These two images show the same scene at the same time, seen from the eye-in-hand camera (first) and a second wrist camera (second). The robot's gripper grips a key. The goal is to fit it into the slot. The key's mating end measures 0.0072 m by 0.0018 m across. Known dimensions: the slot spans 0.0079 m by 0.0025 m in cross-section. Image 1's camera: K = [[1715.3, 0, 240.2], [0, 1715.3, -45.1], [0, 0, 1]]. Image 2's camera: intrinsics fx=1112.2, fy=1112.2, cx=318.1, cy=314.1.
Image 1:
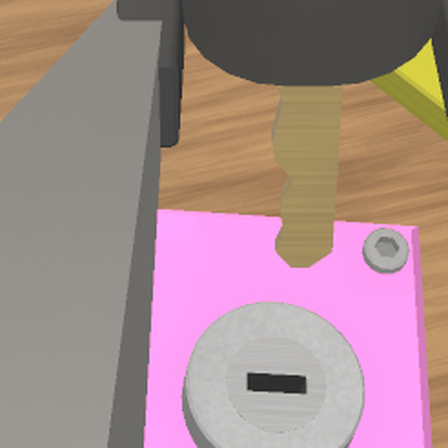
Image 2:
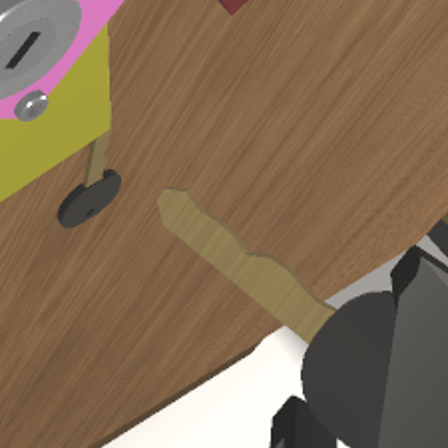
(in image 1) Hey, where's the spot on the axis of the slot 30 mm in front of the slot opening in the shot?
(312, 278)
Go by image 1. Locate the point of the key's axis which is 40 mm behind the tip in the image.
(309, 23)
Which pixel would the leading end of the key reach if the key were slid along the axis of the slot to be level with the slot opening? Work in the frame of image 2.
(32, 42)
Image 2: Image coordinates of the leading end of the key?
(162, 193)
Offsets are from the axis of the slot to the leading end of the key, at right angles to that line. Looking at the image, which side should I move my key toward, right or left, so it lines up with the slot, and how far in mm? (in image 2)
Left, 2 mm
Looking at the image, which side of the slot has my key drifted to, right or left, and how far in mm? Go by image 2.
Right, 2 mm
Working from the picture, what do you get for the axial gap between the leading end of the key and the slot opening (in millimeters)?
33 mm
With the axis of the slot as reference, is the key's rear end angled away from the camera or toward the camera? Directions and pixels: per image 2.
away
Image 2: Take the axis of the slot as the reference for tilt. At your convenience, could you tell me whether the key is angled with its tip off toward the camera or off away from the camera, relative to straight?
Toward
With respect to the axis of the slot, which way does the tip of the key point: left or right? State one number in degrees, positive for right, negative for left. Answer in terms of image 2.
-9.6
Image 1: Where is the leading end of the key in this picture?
(300, 260)
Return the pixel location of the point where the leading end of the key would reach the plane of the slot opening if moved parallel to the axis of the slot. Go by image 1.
(262, 376)
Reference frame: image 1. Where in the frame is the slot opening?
(276, 383)
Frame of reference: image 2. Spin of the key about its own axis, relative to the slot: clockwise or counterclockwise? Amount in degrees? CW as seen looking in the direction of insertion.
0.0°
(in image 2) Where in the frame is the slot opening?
(22, 50)
